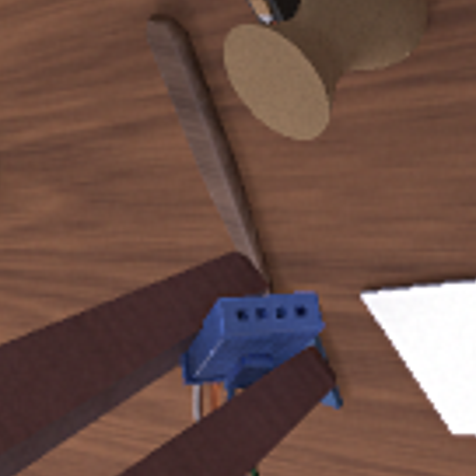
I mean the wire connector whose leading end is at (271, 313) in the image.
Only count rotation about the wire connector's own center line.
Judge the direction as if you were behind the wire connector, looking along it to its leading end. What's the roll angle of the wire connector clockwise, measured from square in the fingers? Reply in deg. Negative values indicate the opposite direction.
-28
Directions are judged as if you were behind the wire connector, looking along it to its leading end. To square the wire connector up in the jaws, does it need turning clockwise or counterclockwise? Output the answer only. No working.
clockwise
